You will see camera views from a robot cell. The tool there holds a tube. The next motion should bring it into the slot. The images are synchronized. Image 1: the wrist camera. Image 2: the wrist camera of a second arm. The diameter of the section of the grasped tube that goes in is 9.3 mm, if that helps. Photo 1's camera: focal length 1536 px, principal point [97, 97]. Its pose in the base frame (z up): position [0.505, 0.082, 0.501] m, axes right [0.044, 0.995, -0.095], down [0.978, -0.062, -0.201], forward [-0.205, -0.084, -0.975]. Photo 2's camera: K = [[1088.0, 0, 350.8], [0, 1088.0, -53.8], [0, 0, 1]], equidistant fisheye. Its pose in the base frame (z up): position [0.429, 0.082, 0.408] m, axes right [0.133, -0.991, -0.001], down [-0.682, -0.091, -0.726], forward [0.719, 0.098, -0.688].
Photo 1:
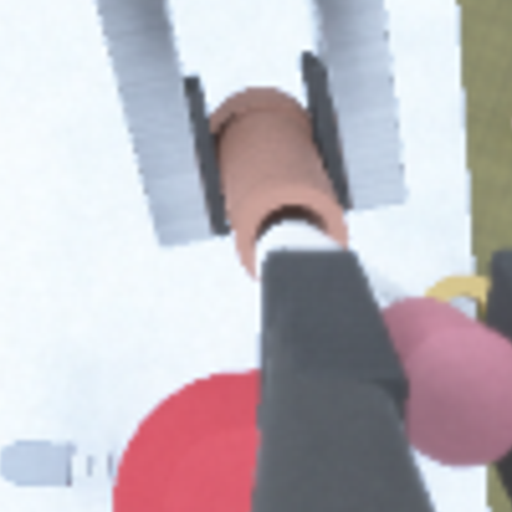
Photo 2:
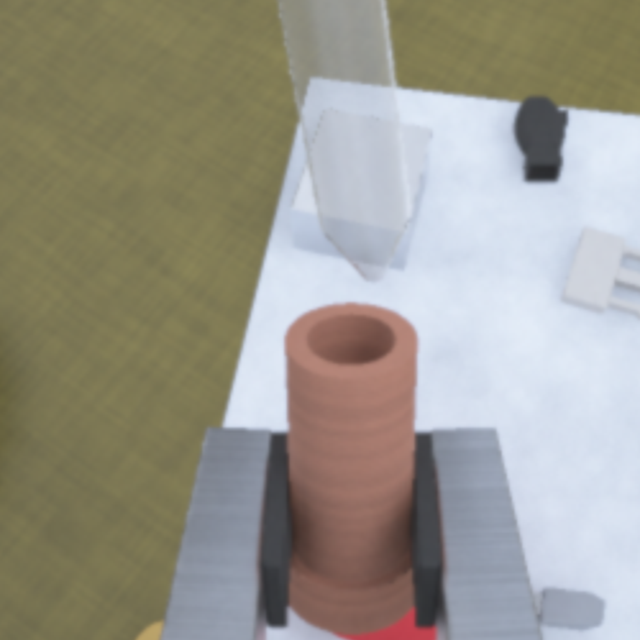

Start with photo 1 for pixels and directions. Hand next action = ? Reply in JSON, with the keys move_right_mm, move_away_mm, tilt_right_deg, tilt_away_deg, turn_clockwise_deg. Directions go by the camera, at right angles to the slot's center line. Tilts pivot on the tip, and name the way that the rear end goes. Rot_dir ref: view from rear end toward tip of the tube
{"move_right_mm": 2.0, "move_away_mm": 4.0, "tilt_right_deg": -8, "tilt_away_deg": 11, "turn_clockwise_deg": 0}
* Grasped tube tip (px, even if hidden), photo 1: [279, 249]
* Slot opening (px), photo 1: [292, 240]
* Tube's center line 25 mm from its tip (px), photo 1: [324, 285]
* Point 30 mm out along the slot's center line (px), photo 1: [324, 337]
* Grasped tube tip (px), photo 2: [374, 274]
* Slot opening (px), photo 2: [351, 338]
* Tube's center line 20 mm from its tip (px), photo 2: [350, 124]
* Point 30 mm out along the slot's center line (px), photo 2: [351, 97]
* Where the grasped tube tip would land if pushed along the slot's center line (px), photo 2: [373, 358]
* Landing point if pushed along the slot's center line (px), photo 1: [269, 217]
